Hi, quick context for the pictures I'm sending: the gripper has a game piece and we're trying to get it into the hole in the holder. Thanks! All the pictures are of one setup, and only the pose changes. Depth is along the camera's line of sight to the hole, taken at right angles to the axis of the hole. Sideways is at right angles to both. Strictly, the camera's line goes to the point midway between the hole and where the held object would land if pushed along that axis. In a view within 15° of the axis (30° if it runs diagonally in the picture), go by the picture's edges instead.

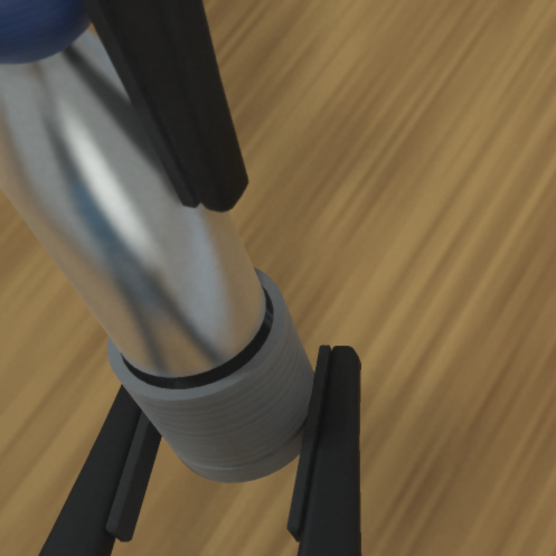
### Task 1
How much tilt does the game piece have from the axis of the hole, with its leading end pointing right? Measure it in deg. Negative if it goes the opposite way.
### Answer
0

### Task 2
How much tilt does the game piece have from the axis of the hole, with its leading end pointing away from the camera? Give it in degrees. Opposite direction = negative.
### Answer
0

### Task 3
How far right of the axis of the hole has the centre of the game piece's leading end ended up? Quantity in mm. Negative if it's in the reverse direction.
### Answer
0.0

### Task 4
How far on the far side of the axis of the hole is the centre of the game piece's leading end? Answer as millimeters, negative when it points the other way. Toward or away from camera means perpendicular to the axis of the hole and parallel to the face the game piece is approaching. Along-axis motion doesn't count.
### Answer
0.0

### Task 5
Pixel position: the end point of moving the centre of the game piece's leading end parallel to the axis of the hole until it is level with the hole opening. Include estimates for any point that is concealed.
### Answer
(197, 325)

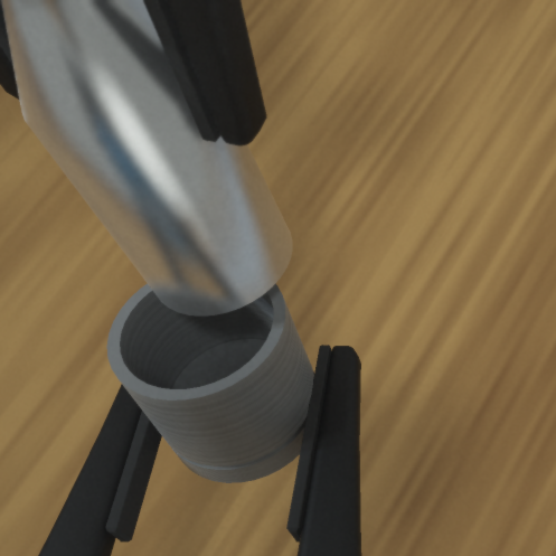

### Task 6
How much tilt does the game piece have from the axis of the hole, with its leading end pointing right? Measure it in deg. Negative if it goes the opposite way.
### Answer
4

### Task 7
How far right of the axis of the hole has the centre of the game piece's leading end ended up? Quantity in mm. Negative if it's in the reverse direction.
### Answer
6.5

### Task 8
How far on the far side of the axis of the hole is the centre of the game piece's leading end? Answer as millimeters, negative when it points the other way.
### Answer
4.7

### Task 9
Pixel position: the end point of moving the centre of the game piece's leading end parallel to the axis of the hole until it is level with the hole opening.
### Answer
(233, 280)

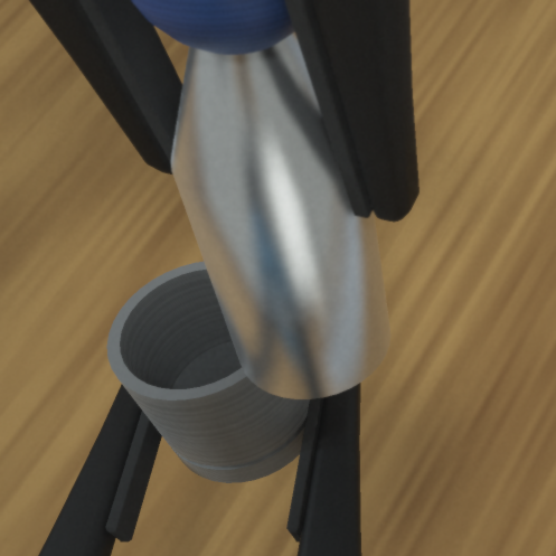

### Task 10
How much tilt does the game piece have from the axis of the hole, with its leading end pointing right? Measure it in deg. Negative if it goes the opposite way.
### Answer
-5

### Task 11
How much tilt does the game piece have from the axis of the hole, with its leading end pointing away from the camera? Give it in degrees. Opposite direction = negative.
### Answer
-4

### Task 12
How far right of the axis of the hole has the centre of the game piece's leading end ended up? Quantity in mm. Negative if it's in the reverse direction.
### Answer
12.0

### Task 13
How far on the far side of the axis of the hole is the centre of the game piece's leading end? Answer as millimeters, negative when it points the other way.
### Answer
-11.9

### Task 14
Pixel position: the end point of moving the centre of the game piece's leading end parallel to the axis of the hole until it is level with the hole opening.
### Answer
(319, 350)

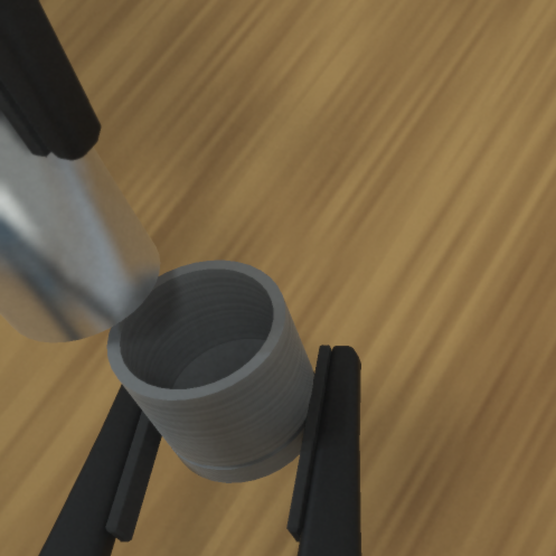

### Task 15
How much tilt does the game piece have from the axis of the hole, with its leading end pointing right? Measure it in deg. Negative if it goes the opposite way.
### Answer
2

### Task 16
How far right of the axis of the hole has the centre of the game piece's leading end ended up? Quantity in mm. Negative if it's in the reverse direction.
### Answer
-8.4

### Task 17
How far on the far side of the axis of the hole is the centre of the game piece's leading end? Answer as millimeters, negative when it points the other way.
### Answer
8.5

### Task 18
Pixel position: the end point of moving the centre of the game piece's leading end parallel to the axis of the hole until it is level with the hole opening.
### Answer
(109, 317)

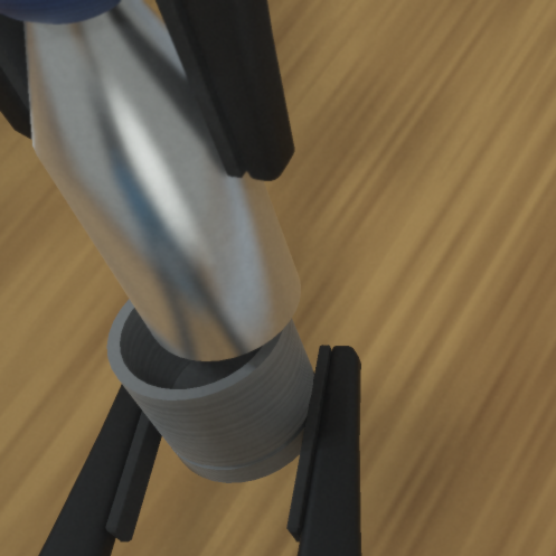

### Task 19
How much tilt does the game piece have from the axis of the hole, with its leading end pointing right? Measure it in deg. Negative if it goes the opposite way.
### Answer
0

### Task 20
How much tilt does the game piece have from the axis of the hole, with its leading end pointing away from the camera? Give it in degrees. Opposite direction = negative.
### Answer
-1

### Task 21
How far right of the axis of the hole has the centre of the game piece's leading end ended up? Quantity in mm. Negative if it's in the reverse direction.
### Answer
4.4

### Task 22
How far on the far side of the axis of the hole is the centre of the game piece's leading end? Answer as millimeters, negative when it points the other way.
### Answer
-3.0

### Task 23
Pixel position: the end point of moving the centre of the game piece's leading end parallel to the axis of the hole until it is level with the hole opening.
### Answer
(238, 325)

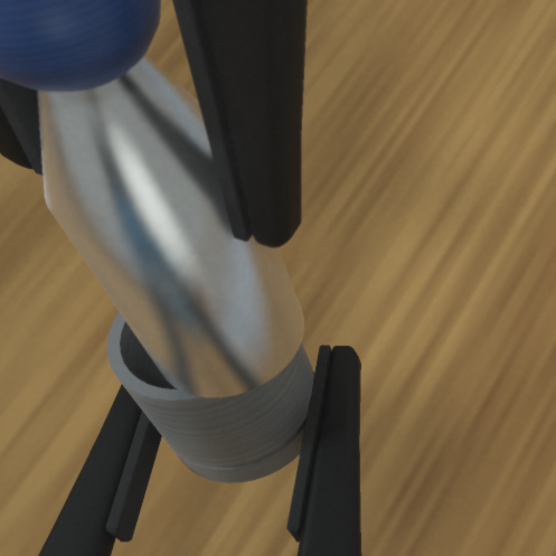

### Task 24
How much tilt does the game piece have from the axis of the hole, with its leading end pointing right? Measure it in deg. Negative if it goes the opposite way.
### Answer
0

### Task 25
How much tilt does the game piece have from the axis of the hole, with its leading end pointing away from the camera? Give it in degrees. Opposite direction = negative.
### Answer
0

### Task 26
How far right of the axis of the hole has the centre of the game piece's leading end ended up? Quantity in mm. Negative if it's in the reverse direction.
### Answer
3.0

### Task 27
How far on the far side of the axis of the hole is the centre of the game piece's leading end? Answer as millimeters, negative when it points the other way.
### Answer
-4.7

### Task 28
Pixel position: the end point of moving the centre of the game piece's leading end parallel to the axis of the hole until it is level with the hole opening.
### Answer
(233, 339)

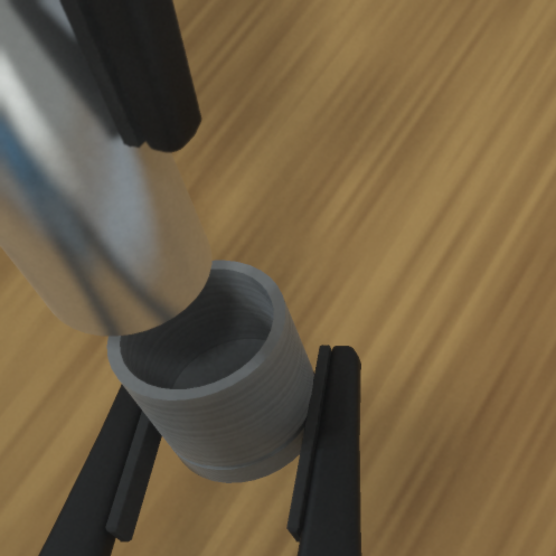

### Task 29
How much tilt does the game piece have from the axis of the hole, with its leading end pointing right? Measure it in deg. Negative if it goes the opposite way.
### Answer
-1

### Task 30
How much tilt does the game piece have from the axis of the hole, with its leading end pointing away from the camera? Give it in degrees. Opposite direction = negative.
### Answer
7

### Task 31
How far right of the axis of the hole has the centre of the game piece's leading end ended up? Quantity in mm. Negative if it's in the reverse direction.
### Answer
-3.4

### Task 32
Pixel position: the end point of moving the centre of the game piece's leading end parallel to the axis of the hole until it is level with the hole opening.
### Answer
(168, 331)

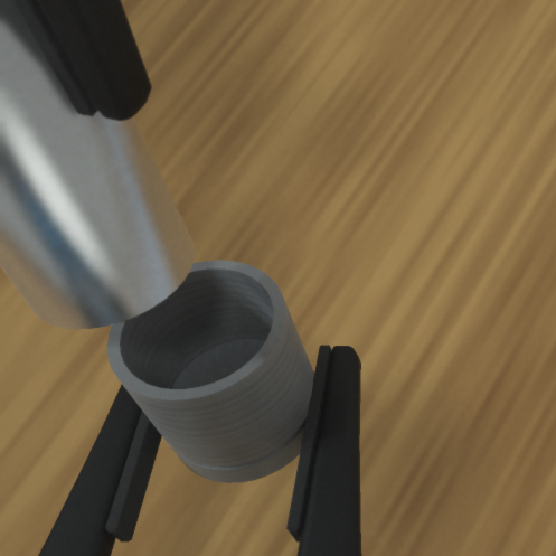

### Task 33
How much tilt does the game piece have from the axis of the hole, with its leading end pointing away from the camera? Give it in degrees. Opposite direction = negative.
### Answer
-6

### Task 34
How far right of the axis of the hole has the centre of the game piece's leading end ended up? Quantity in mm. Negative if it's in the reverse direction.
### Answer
-4.9

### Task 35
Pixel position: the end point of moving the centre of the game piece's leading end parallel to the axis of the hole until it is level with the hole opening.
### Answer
(156, 336)
